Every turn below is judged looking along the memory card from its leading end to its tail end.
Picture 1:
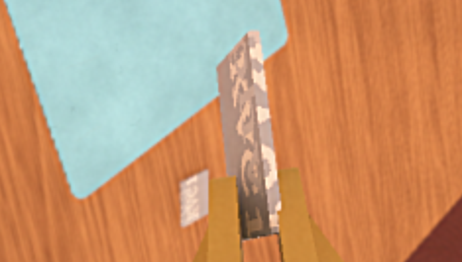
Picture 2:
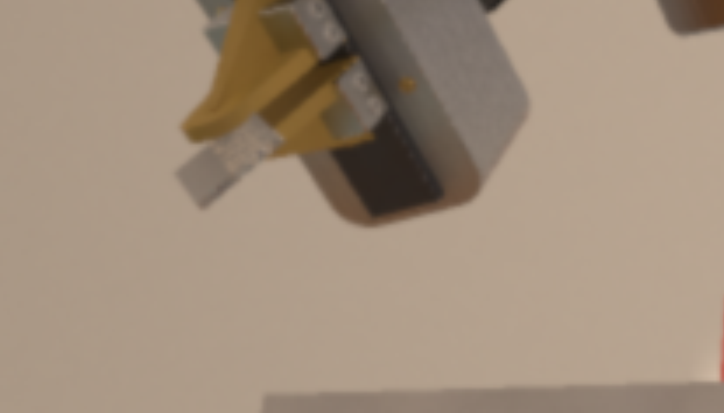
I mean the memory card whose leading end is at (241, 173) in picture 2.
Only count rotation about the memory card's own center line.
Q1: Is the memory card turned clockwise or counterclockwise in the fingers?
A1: Counterclockwise
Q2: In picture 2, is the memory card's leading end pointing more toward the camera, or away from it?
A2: Toward
